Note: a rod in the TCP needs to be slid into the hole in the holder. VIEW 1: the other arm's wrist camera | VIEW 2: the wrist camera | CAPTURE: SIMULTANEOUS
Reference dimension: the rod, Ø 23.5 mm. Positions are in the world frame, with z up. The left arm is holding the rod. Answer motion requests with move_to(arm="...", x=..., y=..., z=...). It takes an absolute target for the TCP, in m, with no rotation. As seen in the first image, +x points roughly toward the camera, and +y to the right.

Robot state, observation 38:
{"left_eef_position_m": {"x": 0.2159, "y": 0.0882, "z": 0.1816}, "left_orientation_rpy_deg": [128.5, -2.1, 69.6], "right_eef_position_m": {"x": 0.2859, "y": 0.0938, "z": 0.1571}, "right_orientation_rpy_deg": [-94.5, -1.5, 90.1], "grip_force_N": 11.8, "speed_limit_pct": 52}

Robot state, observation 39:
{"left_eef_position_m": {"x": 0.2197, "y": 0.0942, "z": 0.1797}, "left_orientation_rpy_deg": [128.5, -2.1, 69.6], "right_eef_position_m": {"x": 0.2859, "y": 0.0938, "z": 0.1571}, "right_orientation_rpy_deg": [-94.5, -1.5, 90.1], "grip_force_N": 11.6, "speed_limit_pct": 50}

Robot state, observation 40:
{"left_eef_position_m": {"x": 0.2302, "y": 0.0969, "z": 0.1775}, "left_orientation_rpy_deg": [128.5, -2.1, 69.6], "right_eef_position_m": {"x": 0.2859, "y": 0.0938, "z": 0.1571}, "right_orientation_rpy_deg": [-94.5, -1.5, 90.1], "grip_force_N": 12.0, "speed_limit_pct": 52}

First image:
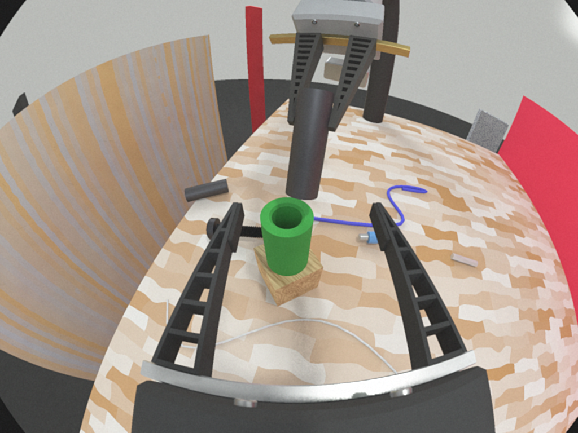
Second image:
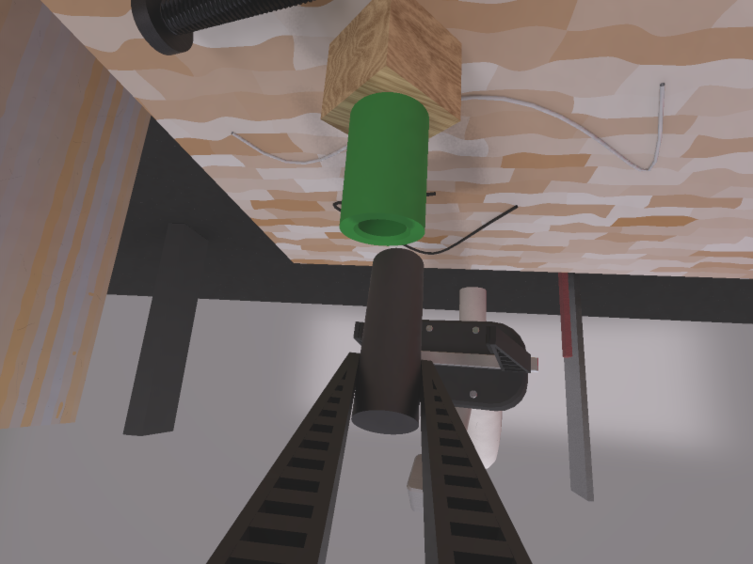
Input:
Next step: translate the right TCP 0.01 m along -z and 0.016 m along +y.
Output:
move_to(arm="right", x=0.2859, y=0.1098, z=0.1471)
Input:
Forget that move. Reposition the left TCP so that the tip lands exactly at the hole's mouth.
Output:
move_to(arm="left", x=0.2338, y=0.0864, z=0.1582)
